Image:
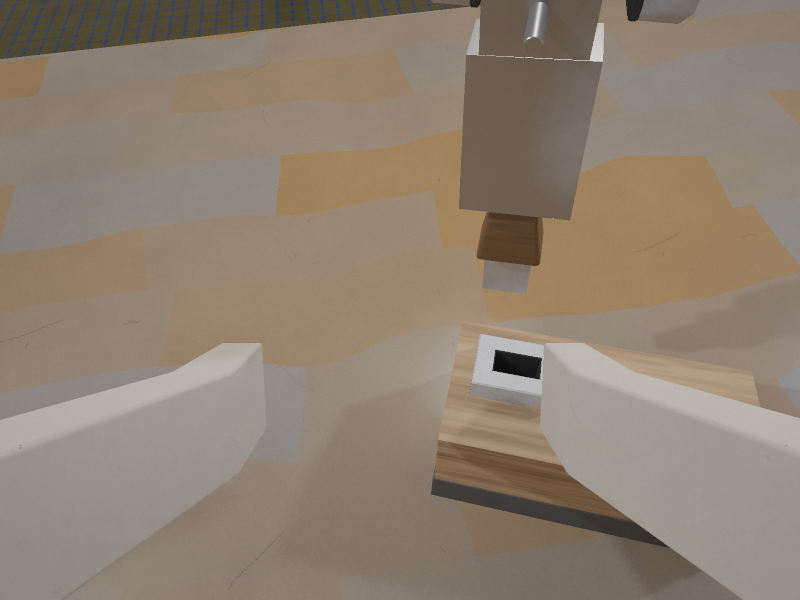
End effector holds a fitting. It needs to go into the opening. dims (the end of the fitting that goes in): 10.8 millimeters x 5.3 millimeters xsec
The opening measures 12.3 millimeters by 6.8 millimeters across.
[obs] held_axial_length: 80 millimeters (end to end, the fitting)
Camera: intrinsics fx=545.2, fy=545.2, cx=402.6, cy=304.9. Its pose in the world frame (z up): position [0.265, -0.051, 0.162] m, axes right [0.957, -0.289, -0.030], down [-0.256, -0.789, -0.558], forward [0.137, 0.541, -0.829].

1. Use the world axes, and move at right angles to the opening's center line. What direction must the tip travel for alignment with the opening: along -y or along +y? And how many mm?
9.7 mm -y
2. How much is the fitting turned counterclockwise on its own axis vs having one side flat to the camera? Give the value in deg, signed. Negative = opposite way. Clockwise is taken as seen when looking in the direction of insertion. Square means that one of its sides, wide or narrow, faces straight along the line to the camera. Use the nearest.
-1.0
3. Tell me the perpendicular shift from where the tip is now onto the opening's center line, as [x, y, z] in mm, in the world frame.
[2.9, -9.7, 0.9]
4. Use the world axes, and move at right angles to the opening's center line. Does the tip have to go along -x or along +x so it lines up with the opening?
+x
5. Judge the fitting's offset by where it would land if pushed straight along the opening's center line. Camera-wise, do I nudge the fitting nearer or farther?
nearer
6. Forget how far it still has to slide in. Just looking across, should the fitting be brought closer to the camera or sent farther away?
closer
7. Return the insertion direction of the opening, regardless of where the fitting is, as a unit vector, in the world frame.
[-0.07, -0.11, -0.99]
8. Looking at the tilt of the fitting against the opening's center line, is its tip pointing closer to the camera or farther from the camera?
Farther
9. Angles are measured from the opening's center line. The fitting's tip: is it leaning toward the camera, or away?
away
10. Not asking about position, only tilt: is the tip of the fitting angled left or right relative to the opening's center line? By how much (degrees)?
2.4° right
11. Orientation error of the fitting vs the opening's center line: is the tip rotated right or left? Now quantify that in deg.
2.4° right
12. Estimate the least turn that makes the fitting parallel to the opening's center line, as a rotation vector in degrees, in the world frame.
[-4, 6, 0]
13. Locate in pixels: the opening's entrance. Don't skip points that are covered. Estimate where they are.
(517, 364)
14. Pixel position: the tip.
(505, 283)
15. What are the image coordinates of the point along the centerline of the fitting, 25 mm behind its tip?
(514, 212)
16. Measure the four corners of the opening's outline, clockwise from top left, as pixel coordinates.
(496, 350), (540, 358), (539, 378), (493, 370)
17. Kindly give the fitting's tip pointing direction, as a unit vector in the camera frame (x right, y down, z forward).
[0.07, 0.58, 0.81]
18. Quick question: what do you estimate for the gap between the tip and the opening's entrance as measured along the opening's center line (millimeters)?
23.2
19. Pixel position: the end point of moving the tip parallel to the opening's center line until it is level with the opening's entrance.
(493, 339)
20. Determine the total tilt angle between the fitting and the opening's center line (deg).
7.0
